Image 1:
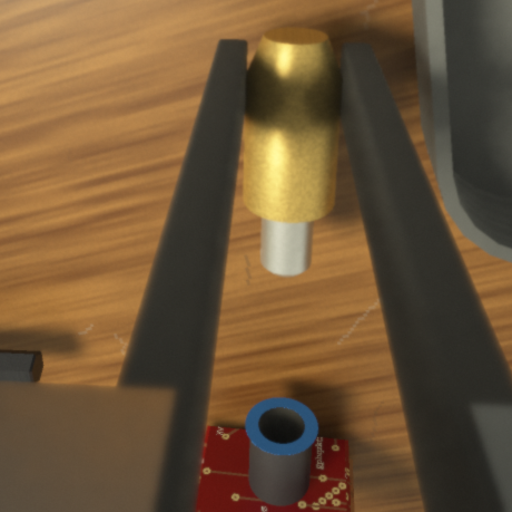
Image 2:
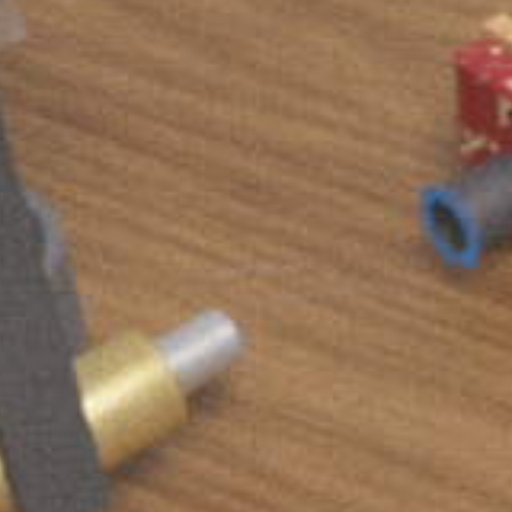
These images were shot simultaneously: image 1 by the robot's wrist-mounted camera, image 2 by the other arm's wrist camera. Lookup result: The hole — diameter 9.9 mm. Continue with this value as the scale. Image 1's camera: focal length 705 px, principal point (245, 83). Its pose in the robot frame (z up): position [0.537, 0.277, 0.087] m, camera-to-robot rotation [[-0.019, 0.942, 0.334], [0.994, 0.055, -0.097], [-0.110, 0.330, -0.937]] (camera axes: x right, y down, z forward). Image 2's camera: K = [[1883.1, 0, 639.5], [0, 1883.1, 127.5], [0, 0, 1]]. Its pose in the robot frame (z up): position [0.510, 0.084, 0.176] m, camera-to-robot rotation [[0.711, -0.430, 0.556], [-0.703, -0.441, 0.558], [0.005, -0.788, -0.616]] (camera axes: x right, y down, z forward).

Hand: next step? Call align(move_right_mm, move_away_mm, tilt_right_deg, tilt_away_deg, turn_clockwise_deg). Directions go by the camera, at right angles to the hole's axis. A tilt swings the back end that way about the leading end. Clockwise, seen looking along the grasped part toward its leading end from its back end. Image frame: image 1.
align(0.6, 5.2, 0, 0, 0)
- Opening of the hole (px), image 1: (281, 425)
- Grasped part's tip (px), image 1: (285, 266)
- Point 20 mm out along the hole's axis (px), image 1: (285, 347)
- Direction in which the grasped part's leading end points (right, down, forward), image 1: [-0.02, 0.94, 0.33]
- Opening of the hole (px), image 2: (448, 227)
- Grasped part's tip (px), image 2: (232, 331)
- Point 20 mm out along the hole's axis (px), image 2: (352, 284)
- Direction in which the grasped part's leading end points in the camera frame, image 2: [0.71, -0.43, 0.56]
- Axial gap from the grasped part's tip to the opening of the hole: 42.6 mm
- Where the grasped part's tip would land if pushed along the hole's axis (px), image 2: (448, 204)
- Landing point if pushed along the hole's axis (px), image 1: (277, 444)
